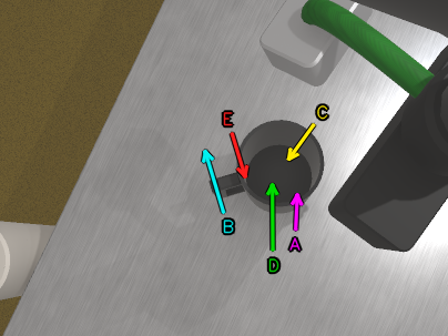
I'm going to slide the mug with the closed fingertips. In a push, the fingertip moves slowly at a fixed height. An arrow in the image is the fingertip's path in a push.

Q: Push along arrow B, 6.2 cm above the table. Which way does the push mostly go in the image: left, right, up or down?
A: up

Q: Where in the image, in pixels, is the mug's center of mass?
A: (273, 173)

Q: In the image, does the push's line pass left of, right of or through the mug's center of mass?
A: Left of it

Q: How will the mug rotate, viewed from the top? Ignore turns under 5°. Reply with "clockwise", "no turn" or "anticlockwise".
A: clockwise
